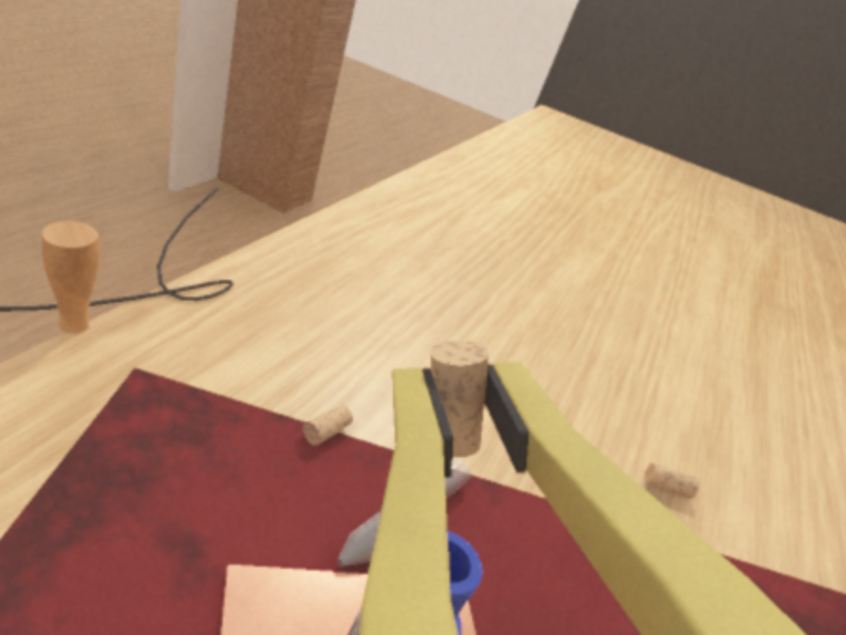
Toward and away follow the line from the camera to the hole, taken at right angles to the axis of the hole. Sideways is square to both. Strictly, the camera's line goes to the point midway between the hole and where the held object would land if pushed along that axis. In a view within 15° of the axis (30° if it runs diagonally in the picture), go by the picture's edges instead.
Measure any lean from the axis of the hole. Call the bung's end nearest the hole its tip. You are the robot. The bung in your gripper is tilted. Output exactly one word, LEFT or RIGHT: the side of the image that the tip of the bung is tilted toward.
RIGHT
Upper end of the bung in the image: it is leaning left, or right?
left
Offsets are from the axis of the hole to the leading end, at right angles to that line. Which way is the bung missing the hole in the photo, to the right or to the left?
It's missing it to the left.
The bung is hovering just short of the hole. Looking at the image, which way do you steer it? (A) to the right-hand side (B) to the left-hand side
A
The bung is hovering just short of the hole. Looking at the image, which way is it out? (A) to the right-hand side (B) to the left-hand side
B
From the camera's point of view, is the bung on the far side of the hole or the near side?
The far side
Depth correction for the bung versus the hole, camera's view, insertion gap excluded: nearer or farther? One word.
nearer
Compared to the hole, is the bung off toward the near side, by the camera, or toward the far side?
Toward the far side, 4.9 mm.
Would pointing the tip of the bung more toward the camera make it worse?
Yes
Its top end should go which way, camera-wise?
Toward the camera.
